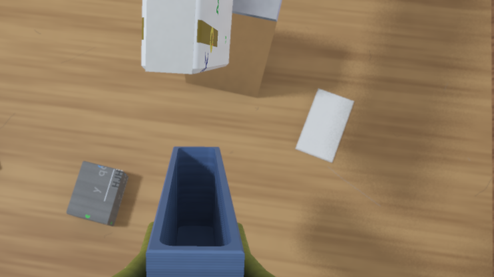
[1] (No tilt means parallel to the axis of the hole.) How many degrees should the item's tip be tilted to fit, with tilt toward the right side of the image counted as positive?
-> 2°

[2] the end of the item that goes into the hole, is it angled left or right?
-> left

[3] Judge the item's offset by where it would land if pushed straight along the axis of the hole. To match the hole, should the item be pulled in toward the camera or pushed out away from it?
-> Pulled in

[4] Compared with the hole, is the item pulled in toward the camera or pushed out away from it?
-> Pushed out

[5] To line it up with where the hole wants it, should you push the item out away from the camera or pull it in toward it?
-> Pull in
